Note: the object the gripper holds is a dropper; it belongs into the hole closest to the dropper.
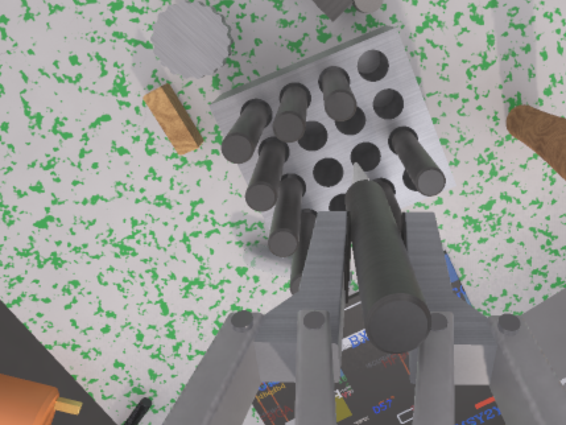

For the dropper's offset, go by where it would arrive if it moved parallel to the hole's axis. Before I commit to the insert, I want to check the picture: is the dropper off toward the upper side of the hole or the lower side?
It's off toward the lower side in the picture.
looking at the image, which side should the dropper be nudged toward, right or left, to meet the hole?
right
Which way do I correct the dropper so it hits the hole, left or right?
right
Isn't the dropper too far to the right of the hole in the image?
No
